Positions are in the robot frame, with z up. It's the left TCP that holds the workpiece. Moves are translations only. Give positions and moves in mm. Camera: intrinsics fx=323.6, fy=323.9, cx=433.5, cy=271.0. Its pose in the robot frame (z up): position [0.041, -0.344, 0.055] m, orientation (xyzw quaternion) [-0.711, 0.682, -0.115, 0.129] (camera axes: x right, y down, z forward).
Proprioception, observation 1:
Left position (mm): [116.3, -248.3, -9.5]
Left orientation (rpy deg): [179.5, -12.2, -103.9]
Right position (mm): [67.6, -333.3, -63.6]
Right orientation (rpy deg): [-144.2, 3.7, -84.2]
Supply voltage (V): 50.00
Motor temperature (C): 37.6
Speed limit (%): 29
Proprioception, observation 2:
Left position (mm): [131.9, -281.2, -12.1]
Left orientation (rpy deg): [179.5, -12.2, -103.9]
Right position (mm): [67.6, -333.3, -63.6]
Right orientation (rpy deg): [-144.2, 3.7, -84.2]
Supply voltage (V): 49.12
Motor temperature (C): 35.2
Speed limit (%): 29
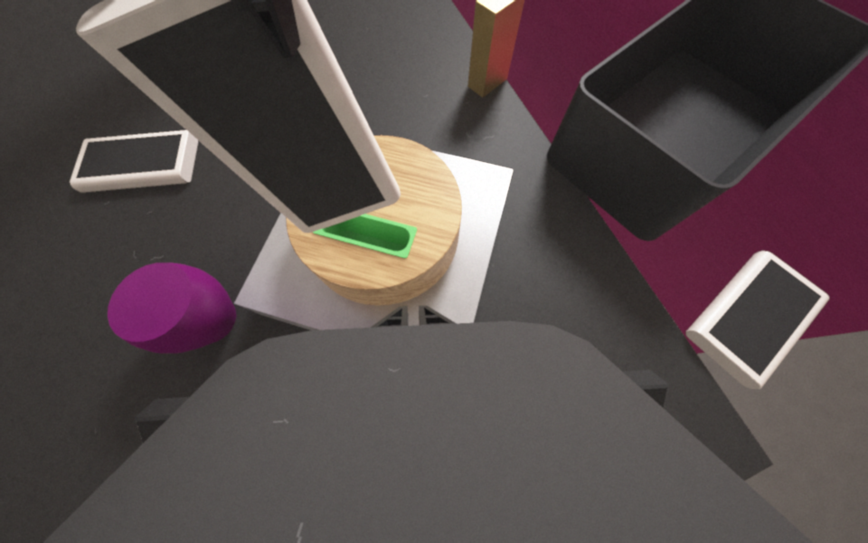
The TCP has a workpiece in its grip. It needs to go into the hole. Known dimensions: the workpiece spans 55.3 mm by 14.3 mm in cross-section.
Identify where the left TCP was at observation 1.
[116.3, -248.3, -9.5]
